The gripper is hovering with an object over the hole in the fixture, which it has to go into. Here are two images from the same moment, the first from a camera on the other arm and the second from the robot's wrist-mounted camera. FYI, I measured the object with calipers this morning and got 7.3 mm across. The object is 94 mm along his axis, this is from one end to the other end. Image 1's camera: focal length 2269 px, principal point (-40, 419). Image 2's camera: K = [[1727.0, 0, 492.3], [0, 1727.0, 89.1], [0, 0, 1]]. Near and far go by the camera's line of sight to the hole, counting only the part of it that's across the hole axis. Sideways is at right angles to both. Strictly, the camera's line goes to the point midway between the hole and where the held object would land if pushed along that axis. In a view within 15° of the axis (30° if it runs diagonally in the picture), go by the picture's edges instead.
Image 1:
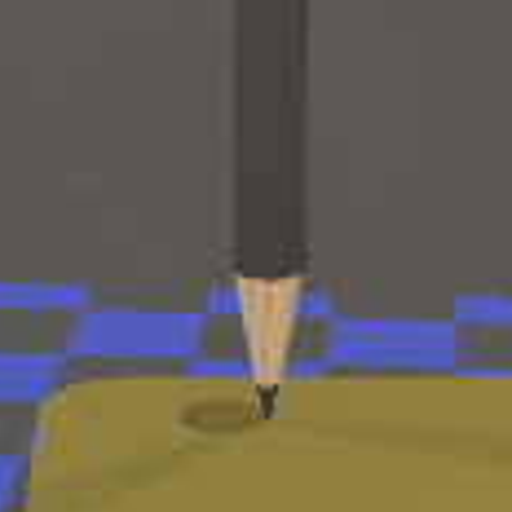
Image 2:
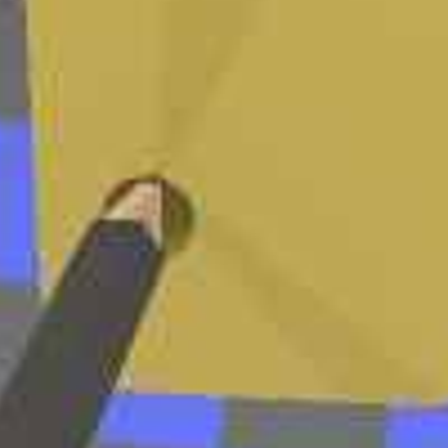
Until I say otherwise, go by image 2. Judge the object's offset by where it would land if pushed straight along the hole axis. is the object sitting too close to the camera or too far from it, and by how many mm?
too close to the camera, 4.1 mm
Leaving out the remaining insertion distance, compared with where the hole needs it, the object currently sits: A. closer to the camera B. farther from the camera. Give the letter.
A
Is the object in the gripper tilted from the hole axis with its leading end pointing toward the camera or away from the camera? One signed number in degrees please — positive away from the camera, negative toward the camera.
-1
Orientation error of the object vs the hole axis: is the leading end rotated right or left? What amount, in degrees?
left, 1 deg
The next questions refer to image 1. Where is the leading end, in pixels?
(267, 418)
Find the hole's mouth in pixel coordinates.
(222, 416)
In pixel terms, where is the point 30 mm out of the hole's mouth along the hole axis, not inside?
(226, 98)
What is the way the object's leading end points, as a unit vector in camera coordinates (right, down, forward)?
[0.05, 0.92, 0.40]
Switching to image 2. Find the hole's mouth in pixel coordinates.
(148, 219)
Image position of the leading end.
(156, 176)
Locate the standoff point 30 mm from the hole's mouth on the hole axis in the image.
(59, 404)
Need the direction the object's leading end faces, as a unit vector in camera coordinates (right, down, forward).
[0.01, -0.37, 0.93]
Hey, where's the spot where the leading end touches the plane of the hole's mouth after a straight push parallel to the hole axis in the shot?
(156, 175)
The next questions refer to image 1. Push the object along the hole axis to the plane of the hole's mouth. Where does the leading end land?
(267, 419)
